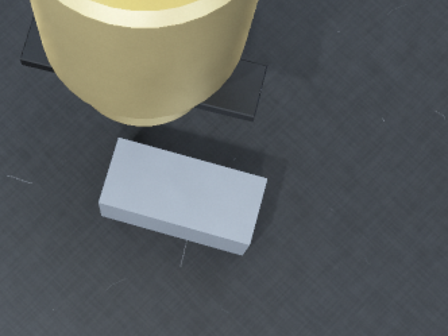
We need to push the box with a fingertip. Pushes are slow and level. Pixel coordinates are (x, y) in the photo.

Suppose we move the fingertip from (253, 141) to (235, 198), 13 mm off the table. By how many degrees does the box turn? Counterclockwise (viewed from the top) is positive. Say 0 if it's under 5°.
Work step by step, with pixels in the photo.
In the photo, it goes mostly down.
The center of mass is at (181, 197).
The push's line passes right of the center of mass.
Pushing down, right of the center of mass, turns it clockwise.
Answer: -15
